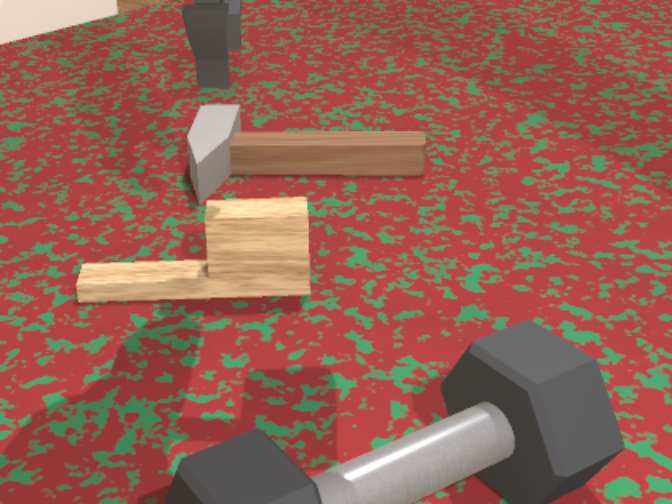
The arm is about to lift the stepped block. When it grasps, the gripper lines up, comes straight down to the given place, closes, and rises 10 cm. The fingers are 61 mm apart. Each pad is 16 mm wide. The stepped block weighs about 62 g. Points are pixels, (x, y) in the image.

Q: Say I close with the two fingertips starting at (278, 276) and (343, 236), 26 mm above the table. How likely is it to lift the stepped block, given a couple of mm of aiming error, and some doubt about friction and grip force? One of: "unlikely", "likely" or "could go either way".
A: unlikely
